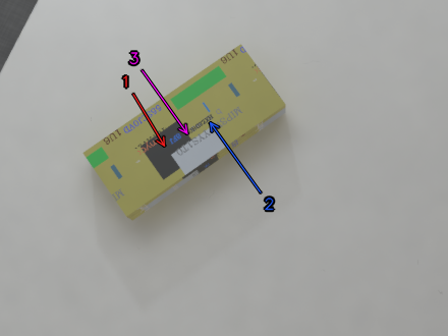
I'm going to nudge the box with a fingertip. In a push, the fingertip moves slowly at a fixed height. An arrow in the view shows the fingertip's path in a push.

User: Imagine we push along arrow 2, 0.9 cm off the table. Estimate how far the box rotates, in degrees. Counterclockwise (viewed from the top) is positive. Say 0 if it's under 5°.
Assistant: 22
